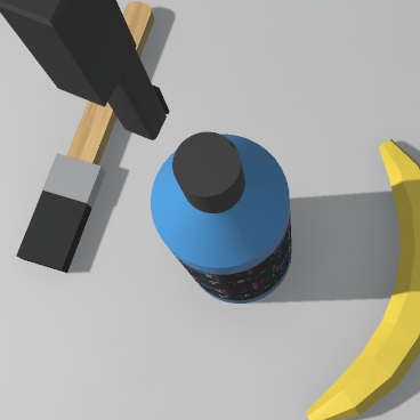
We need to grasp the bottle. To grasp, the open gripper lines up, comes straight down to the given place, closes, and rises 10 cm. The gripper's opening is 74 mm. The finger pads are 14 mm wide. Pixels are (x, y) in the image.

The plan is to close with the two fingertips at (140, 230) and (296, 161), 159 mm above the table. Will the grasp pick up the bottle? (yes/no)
yes
